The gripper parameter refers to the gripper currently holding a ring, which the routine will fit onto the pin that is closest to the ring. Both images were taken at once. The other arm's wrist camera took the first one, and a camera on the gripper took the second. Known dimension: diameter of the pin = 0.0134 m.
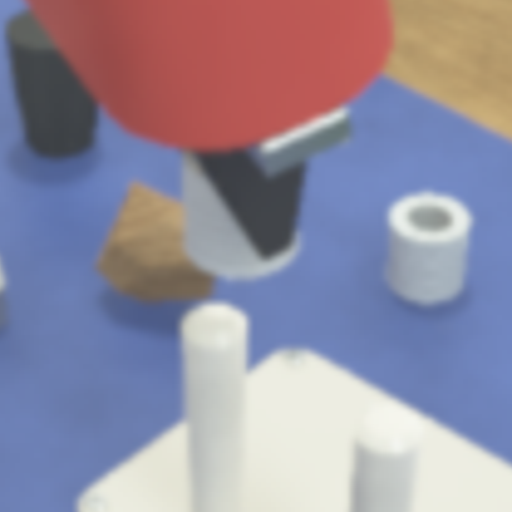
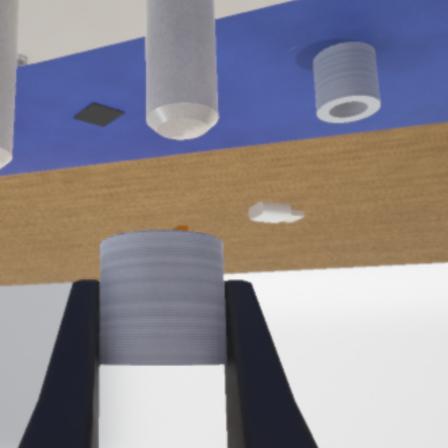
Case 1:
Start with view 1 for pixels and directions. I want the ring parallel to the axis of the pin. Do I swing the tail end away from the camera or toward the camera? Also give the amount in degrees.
0°
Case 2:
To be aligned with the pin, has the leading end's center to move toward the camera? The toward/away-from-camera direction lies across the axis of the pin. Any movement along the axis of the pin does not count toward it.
no
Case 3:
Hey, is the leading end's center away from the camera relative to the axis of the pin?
no
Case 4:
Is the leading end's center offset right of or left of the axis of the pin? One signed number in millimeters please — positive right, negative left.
5.6
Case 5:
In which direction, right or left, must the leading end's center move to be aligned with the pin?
left
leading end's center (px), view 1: (241, 243)
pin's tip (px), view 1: (214, 318)
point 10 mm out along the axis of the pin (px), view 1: (213, 281)
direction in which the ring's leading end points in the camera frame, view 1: [0.03, 0.83, 0.56]
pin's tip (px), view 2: (182, 129)
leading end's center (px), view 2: (161, 244)
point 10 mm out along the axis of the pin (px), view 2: (183, 180)
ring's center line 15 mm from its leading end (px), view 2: (162, 325)
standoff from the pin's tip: 20.9 mm
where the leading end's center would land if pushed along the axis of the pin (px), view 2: (160, 138)
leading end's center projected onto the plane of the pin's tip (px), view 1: (241, 324)
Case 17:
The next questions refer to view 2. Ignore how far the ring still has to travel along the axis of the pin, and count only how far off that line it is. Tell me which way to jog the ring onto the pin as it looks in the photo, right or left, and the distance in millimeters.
Right, 4.2 millimeters
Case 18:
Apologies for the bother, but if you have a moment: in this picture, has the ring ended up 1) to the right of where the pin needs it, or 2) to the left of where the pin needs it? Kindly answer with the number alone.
2
